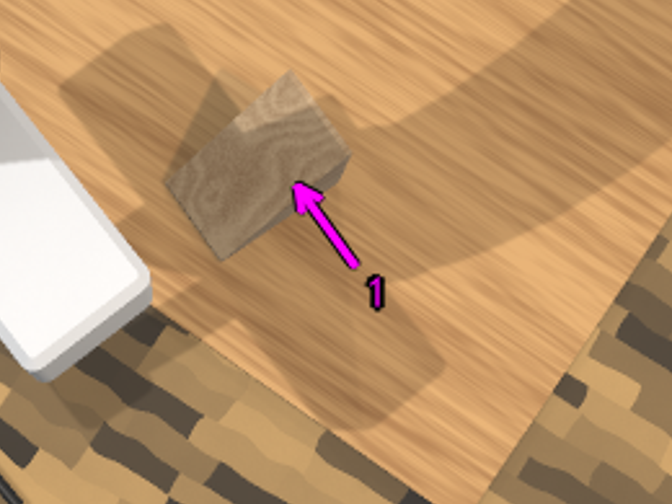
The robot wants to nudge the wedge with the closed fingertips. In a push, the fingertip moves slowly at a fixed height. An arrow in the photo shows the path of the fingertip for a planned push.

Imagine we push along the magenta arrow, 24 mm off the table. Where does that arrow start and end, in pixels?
From (354, 264) to (298, 187)

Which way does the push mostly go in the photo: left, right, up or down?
up

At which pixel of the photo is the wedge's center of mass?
(271, 161)

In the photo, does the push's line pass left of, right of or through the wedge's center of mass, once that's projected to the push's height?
Through it

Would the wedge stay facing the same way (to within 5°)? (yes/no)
yes
